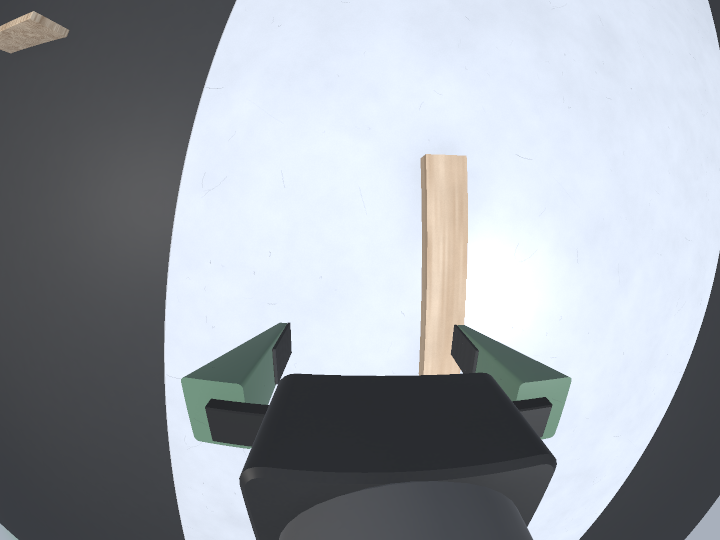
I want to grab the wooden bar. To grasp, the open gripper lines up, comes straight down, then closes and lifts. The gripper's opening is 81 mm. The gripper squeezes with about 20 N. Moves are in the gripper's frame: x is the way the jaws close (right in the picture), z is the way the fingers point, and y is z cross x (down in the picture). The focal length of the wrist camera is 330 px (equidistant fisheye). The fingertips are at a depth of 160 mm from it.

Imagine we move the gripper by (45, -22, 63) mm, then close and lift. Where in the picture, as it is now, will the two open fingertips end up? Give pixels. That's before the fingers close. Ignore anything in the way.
(376, 273) and (490, 275)

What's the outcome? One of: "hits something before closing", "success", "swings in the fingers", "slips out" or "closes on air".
success

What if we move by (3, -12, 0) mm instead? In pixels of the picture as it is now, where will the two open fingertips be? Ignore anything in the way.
(297, 314) and (461, 316)

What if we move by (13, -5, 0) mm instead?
(317, 329) and (477, 329)
